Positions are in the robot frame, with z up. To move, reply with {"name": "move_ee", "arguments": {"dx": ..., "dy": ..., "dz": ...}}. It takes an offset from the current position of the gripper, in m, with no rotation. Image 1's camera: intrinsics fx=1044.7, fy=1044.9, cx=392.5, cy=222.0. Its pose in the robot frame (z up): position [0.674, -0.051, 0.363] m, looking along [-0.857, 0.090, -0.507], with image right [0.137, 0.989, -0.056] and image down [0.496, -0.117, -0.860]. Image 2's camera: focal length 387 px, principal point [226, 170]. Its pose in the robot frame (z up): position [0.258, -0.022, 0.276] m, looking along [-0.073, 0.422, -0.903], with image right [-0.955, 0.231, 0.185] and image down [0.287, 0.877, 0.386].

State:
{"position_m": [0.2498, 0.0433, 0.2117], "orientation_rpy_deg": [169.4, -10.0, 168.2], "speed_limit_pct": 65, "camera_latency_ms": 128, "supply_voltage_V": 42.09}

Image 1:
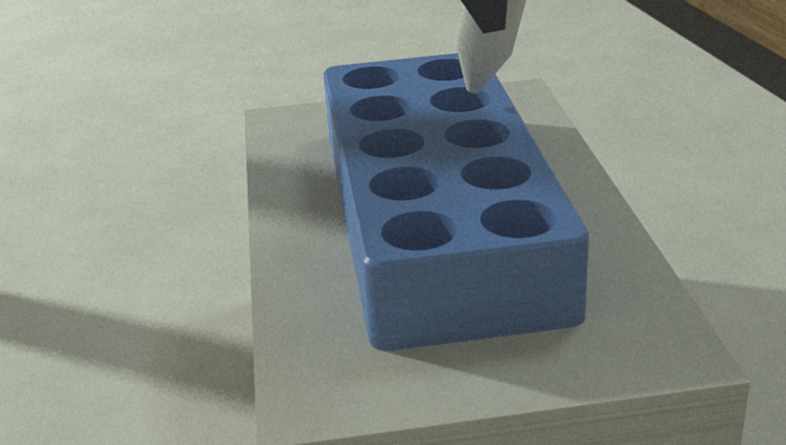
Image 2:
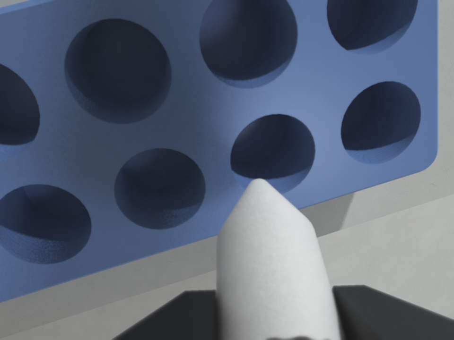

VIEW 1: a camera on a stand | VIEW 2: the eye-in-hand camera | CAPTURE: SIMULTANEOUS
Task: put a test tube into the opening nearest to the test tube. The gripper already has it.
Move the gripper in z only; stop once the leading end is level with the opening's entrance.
{"name": "move_ee", "arguments": {"dx": 0.0000, "dy": 0.0000, "dz": -0.0079}}
